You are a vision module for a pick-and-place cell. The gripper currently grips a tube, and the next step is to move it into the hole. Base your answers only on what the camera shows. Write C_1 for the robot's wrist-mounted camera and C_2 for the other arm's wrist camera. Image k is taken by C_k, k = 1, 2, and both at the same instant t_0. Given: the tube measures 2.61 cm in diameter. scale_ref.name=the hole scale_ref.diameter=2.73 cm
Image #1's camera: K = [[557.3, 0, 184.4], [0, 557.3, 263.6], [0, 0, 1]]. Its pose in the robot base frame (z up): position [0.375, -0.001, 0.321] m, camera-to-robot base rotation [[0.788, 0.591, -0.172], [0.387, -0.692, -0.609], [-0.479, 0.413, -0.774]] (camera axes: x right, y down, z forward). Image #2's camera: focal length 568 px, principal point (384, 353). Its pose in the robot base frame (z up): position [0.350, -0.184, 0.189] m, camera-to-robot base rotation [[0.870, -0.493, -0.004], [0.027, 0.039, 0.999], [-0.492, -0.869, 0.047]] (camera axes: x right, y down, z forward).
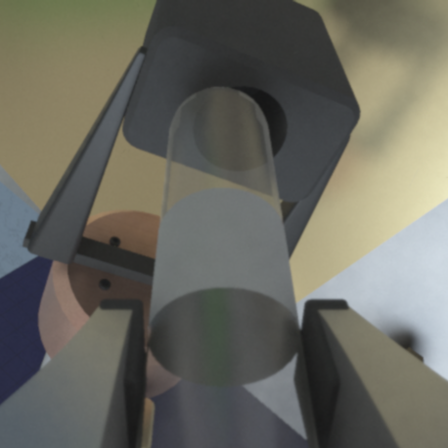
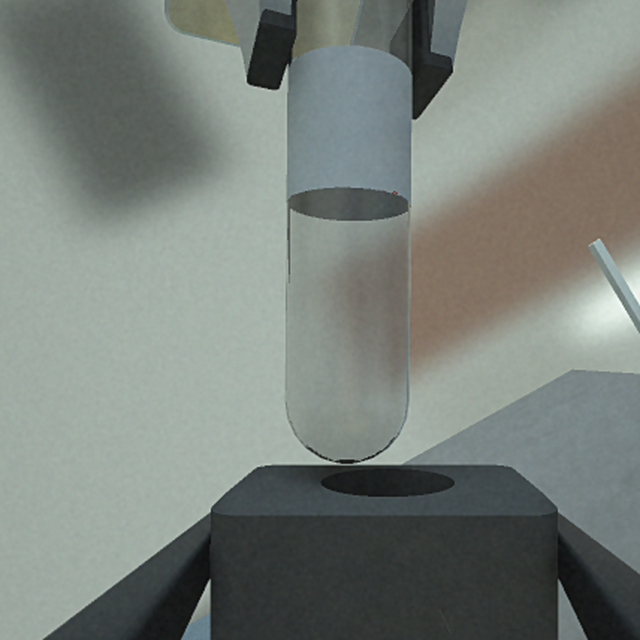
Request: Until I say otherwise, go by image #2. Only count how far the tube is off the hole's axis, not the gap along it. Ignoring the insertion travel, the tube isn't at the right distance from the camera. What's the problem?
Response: It's too far from the camera.
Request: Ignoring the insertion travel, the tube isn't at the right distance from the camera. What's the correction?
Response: Bring it closer to the camera.
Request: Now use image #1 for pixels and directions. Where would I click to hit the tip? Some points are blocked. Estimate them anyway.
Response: (218, 115)
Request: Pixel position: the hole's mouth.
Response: (240, 131)
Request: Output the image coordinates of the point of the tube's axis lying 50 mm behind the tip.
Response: (220, 227)
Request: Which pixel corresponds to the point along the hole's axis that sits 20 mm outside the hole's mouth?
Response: (242, 168)
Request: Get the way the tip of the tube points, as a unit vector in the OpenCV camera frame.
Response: [0.03, -0.67, 0.74]
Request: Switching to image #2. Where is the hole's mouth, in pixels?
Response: (387, 481)
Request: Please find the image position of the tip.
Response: (347, 461)
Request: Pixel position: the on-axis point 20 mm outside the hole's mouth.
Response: (387, 383)
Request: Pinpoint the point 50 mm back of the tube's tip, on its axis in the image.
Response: (349, 225)
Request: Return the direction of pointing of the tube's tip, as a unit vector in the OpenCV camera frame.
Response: [-0.01, 1.00, -0.01]
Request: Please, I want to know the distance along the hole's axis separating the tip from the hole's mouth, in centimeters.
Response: 0.33 cm
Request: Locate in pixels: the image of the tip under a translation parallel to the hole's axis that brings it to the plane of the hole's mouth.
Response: (347, 477)
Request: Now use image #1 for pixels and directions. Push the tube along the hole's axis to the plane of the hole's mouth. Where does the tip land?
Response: (218, 110)
